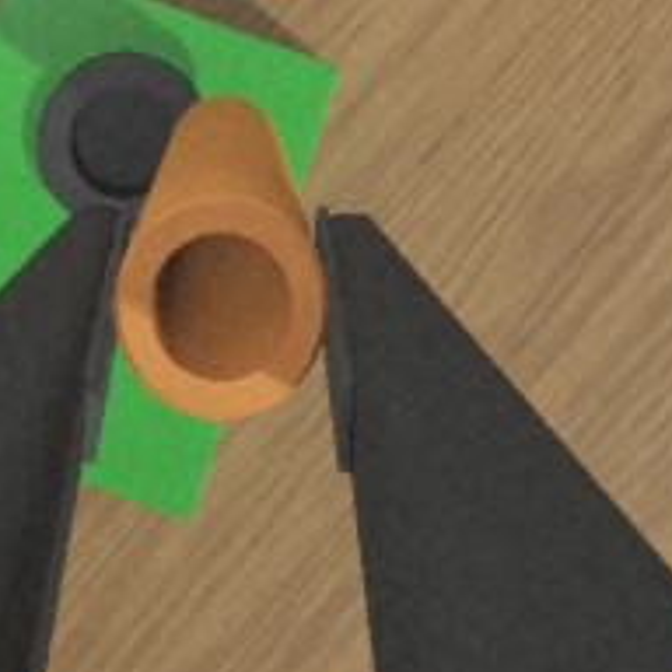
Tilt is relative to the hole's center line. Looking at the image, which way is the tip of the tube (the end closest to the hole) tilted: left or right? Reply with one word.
right
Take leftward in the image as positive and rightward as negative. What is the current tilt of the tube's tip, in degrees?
-2°
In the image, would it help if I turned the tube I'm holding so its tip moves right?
No
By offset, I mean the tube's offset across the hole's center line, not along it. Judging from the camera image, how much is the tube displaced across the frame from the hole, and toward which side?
17 mm toward the right
